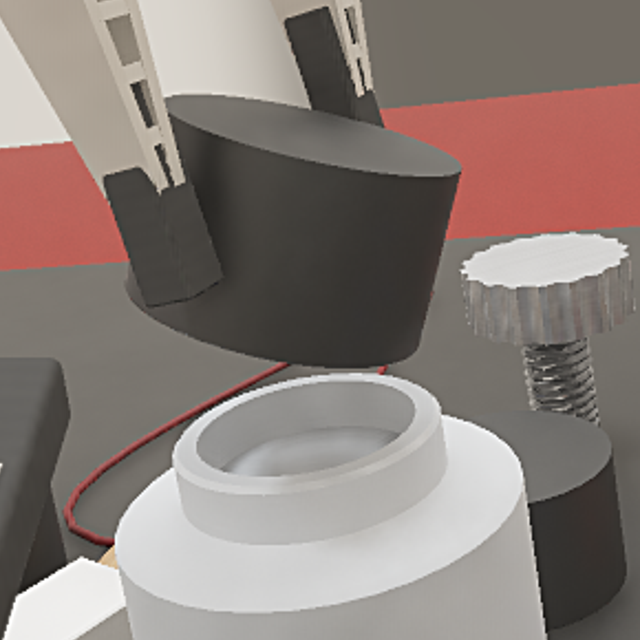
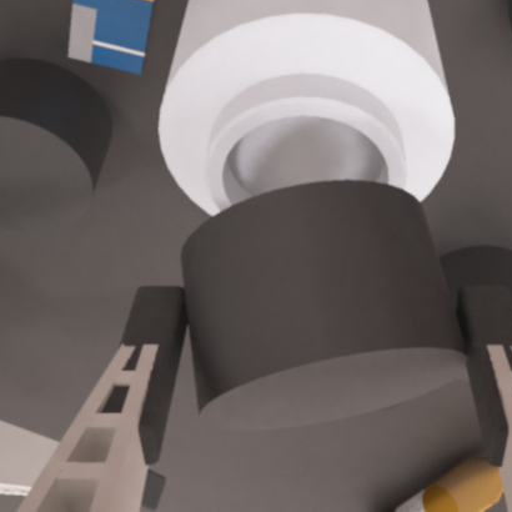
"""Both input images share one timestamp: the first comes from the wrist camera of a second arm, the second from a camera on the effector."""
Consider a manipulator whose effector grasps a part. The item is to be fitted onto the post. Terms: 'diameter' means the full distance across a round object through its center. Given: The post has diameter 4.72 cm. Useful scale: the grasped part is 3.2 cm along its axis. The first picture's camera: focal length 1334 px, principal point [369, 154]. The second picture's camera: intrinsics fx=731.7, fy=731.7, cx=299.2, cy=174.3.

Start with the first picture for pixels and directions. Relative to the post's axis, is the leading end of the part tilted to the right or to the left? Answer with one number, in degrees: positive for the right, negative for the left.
-22
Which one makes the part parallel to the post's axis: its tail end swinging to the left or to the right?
left
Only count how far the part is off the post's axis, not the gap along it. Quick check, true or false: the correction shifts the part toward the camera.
True
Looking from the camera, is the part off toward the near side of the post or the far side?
Far side
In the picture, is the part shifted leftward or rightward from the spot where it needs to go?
It's shifted leftward.
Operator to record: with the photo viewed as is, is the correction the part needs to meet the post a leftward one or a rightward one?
Rightward
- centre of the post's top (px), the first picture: [306, 424]
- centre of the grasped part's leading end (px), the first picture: [273, 310]
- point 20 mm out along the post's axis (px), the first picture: [286, 316]
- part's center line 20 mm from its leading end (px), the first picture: [298, 199]
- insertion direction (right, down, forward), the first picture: [0.15, 0.97, 0.21]
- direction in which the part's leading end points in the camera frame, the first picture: [-0.22, 0.96, 0.17]
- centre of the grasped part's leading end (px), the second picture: [303, 241]
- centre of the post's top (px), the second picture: [305, 181]
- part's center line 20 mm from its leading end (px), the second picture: [323, 333]
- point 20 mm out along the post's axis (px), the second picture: [304, 245]
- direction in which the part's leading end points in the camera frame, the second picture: [-0.19, -0.86, 0.48]
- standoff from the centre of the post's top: 21 mm
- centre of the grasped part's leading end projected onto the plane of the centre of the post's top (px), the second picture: [305, 173]
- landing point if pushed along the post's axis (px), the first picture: [293, 424]
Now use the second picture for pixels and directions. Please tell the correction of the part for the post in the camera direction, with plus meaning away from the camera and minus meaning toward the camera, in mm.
+2 mm
